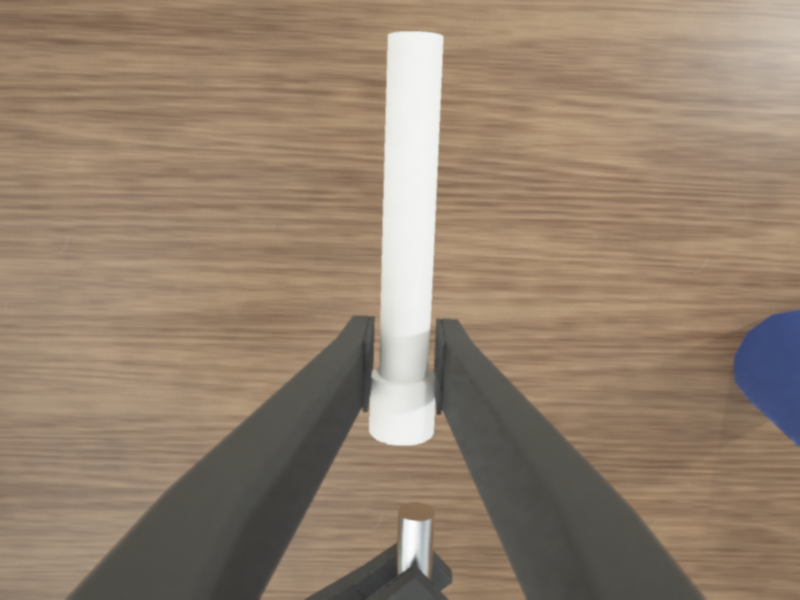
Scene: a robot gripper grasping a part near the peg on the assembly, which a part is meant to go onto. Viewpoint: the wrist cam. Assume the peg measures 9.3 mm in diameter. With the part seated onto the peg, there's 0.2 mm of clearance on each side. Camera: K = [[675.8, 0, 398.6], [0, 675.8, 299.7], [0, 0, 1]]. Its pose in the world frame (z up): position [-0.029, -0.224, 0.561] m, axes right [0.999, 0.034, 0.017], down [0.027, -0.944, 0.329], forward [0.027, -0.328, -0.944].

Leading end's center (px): [401, 431]
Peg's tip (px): [416, 511]
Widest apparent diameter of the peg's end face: 37 px
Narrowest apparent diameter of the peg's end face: 20 px
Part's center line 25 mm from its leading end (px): [405, 331]
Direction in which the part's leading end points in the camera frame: [-0.03, 0.97, 0.23]
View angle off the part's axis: 65 deg
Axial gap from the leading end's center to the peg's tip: 23.3 mm
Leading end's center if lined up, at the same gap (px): [420, 426]
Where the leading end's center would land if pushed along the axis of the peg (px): [398, 518]
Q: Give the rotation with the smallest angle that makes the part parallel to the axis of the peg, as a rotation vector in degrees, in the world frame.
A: [0, 0, 0]
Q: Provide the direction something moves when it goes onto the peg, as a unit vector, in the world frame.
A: [0.00, -1.00, 0.10]
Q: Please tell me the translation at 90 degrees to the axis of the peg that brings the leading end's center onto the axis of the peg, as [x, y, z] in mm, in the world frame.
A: [4.7, -0.3, -3.5]
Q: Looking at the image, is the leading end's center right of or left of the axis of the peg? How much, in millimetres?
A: 4.5 mm left
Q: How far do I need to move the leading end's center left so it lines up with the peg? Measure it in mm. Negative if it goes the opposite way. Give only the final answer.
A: -4.5
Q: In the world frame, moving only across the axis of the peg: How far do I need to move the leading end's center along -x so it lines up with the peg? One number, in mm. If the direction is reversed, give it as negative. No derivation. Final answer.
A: -4.7
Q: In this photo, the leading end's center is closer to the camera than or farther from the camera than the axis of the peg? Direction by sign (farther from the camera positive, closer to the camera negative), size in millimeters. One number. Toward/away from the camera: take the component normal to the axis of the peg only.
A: -3.7
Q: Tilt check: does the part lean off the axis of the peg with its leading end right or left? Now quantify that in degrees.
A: 0 deg
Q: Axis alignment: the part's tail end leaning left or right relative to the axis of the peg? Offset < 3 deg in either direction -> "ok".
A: ok
